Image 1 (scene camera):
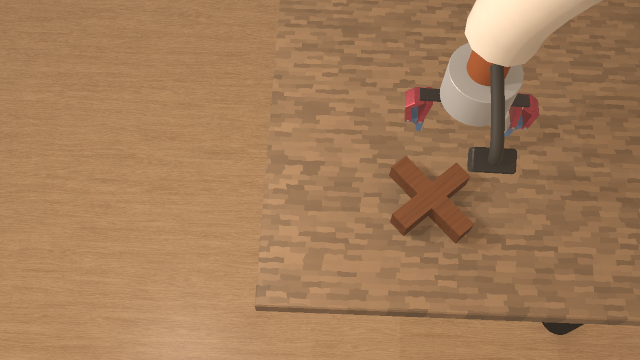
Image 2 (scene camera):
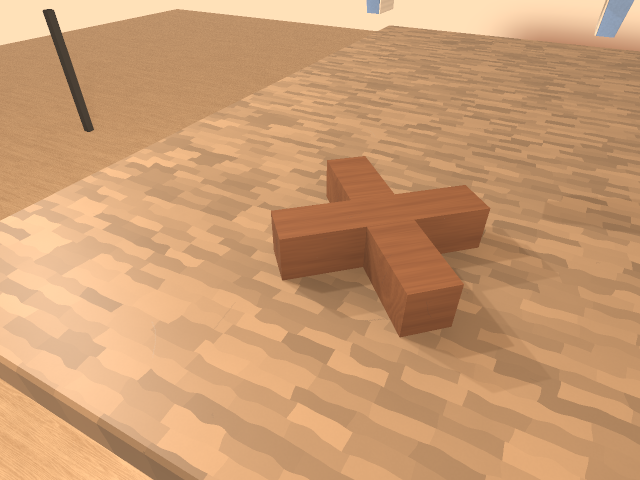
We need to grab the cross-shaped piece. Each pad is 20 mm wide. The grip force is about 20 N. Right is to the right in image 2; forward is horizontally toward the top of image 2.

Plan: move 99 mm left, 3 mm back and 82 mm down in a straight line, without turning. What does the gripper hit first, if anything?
Nothing
